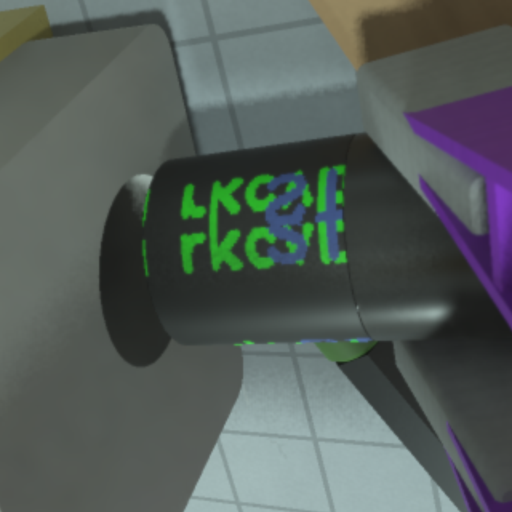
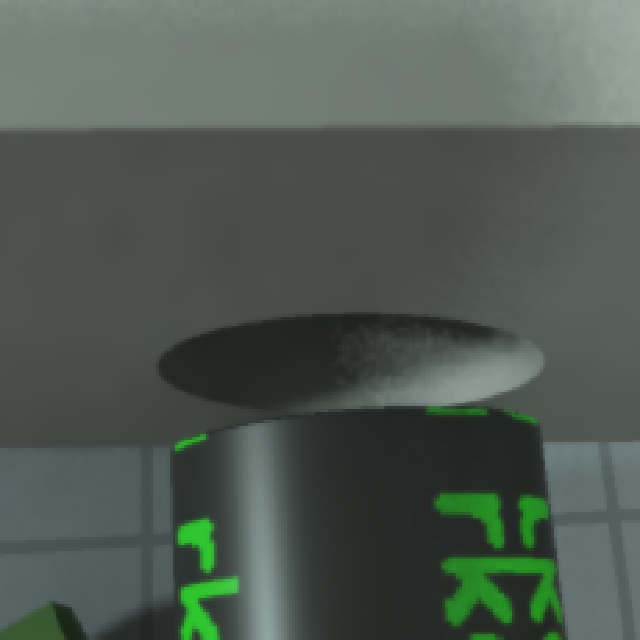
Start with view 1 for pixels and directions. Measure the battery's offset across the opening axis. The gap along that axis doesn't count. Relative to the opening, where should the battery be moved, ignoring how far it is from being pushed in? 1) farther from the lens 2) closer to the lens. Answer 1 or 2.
2

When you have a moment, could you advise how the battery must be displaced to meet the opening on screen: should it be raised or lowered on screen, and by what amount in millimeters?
Lowered, 3 mm

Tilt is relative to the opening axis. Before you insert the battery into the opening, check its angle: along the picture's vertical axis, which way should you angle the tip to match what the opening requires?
Up

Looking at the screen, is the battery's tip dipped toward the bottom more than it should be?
Yes
